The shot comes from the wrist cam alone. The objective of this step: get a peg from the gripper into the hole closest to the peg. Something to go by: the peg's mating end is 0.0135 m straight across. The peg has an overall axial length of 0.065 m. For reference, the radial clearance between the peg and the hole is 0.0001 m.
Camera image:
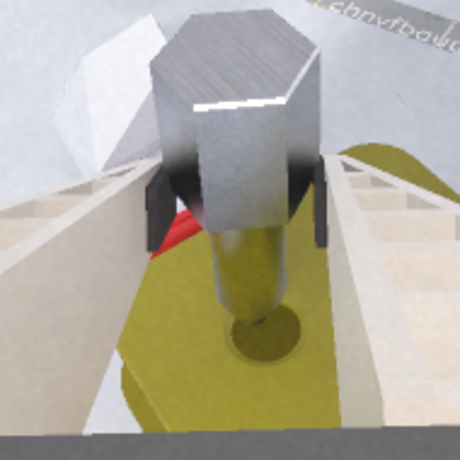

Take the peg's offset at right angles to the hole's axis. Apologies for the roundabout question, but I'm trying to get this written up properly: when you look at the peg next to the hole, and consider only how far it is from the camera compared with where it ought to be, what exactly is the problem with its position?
It's too far from the camera

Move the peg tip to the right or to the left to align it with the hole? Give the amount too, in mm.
2.4 mm right
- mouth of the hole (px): (266,326)
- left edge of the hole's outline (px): (231,330)
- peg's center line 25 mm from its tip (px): (247,226)
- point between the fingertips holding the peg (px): (244,185)
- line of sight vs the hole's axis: 34°
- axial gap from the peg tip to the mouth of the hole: 3.7 mm
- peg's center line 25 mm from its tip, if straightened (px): (246,225)
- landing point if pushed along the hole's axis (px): (253,322)
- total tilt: 0°
